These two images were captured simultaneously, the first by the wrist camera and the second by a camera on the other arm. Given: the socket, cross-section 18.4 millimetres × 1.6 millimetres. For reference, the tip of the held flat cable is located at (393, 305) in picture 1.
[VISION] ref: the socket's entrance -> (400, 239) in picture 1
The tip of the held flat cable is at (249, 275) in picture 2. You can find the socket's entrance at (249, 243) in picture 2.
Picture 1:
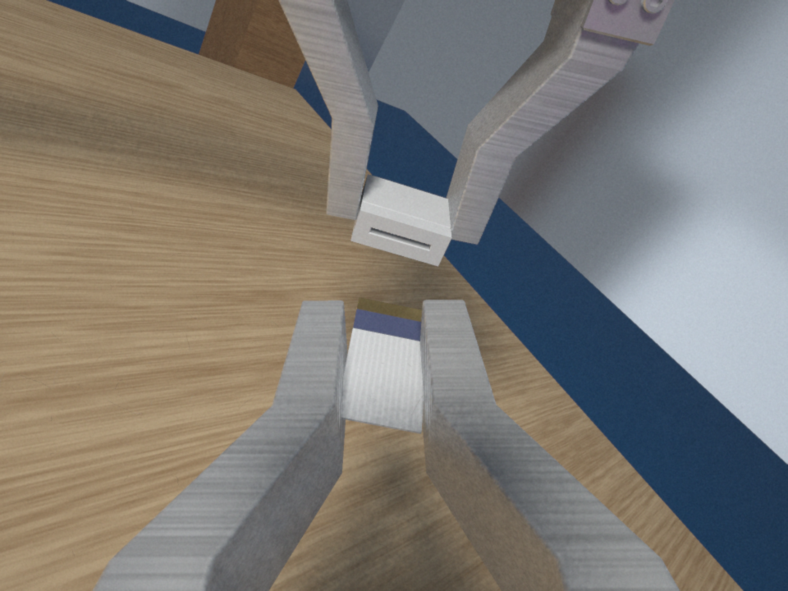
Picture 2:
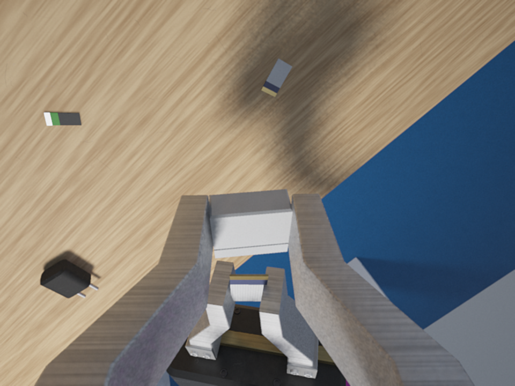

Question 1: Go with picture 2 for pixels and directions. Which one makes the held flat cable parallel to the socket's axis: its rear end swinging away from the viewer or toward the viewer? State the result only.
Toward

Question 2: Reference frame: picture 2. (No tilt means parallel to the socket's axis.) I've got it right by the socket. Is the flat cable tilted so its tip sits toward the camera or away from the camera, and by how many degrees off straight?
Tip toward the camera, 6.4°

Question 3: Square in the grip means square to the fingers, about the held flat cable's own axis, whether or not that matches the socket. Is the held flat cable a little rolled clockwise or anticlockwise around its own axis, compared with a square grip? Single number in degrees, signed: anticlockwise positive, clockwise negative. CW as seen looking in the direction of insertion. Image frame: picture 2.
-10.5

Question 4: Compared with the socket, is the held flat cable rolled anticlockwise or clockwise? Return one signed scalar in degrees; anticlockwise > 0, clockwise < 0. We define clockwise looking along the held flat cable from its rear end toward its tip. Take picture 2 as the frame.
6.1

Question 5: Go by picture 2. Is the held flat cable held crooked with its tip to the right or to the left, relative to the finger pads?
Right

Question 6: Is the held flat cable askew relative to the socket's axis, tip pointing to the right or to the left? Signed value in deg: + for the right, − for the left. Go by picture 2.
1.2

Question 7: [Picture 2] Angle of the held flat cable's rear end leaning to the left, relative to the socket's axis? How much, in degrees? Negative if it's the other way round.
1.2

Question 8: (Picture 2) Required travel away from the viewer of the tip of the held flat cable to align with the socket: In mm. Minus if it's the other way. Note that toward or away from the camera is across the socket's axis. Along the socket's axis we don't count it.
-1.9

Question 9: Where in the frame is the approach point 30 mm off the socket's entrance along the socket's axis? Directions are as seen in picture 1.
(396, 305)

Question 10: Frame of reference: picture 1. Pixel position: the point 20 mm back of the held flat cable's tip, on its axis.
(385, 370)

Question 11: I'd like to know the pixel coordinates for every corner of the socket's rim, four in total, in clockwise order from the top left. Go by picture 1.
(371, 228), (431, 245), (429, 250), (369, 232)

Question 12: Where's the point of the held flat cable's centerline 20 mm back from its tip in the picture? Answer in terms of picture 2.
(248, 291)

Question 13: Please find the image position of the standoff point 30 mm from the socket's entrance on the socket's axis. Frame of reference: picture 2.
(249, 281)

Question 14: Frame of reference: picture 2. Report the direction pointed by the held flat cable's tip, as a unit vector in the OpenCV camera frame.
[0.02, -0.62, -0.79]

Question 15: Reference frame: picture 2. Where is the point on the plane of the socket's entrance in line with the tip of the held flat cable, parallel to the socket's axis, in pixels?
(249, 239)

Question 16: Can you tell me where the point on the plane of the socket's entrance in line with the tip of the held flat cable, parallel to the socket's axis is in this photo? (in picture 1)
(398, 244)
